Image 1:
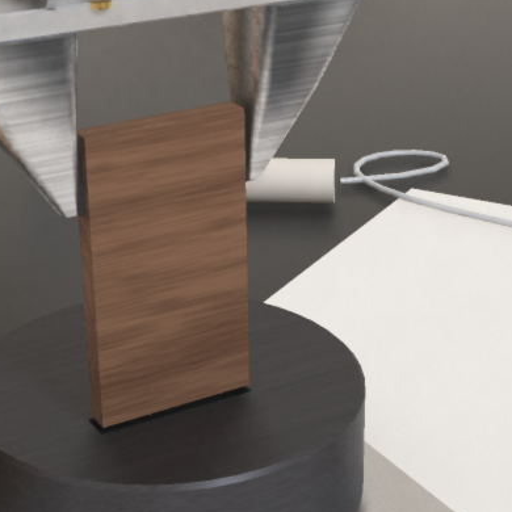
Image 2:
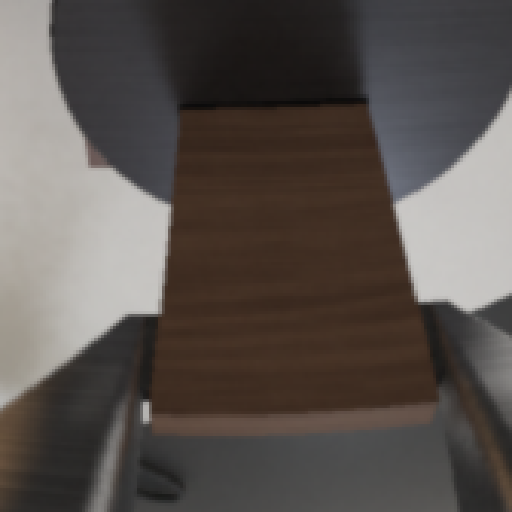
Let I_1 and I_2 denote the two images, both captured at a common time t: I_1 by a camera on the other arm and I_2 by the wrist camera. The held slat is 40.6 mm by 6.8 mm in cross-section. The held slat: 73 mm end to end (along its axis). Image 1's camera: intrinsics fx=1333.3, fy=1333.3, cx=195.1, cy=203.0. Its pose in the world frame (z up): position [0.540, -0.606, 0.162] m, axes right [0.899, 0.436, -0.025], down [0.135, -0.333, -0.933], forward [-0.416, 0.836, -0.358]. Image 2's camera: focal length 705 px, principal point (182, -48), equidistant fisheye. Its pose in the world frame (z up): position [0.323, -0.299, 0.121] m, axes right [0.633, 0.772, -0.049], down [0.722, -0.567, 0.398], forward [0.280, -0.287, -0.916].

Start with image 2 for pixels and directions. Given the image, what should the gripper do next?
It's lined up and straight, so slide it straight in.
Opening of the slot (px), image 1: (171, 404)
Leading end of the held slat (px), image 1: (171, 400)
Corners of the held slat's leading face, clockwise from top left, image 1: (91, 415), (235, 374), (249, 385), (103, 428)
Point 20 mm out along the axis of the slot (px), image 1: (168, 332)
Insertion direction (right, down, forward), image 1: [0.03, 0.93, 0.36]
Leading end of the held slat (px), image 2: (274, 119)
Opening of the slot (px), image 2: (273, 115)
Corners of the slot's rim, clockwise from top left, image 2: (179, 104), (366, 98), (363, 123), (181, 130)
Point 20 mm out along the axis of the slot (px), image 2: (279, 175)
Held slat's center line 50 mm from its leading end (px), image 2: (287, 301)
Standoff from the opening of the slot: 1 mm
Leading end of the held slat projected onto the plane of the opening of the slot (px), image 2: (273, 115)
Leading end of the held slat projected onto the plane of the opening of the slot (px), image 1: (171, 405)
